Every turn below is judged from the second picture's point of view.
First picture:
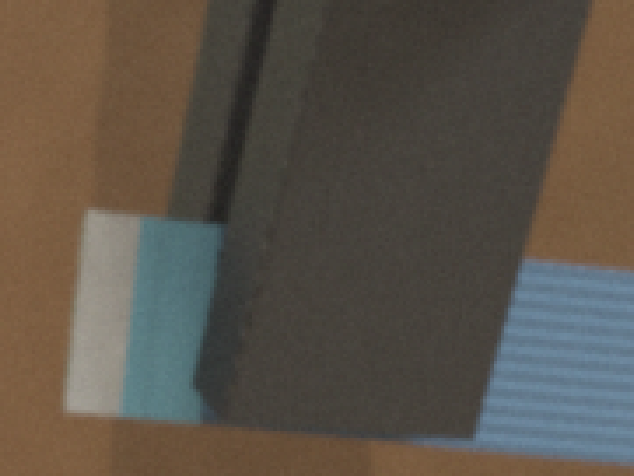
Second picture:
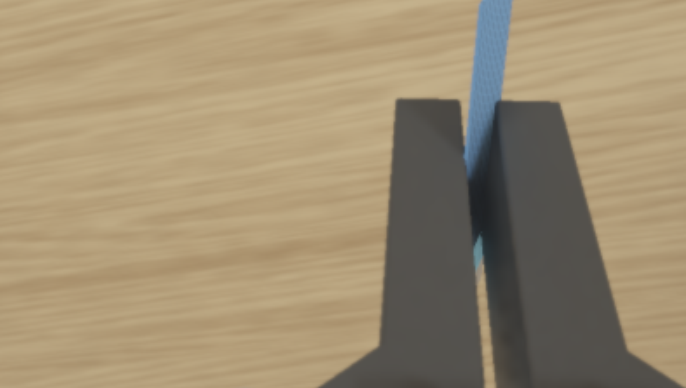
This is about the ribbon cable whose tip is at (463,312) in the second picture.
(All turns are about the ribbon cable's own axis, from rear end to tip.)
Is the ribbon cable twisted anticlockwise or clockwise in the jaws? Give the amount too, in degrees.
clockwise, 19.2 deg
